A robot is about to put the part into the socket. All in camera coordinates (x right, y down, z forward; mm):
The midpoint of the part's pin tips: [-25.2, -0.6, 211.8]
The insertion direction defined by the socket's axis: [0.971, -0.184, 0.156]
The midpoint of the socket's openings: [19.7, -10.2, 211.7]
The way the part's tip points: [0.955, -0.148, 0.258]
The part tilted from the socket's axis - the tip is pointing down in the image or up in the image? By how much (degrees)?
down, 2 degrees

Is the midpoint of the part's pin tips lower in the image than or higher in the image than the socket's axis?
lower

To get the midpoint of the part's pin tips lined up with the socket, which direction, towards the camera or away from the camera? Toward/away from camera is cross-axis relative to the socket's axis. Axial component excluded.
towards

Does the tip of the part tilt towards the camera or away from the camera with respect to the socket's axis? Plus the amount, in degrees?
away, 6 degrees
